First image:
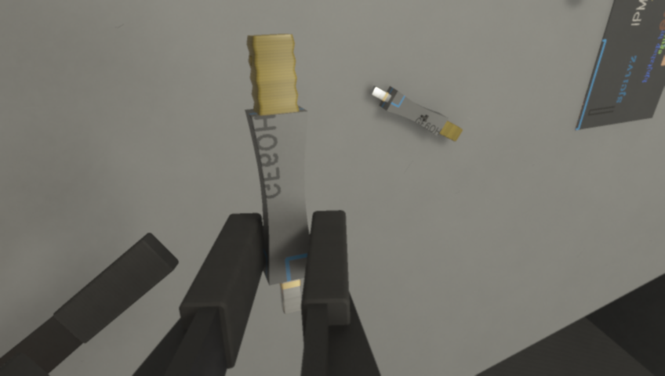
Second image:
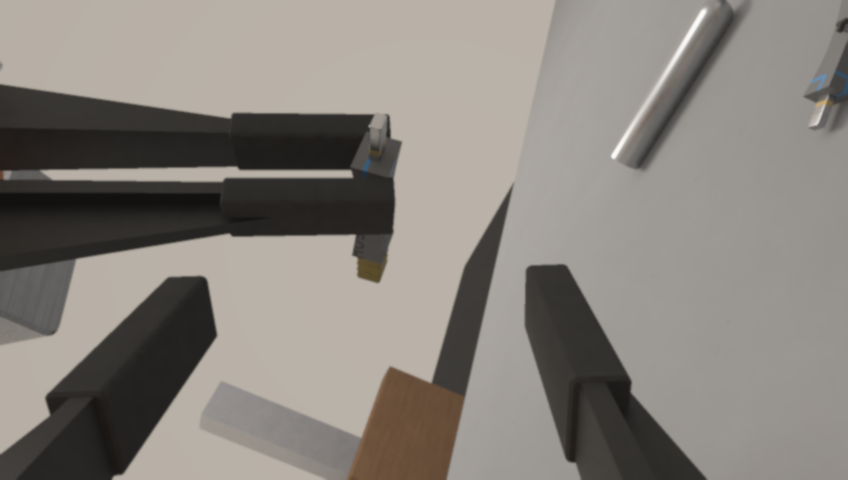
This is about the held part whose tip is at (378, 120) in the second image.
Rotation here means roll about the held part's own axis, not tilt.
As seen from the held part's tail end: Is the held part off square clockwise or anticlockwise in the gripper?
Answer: Anticlockwise
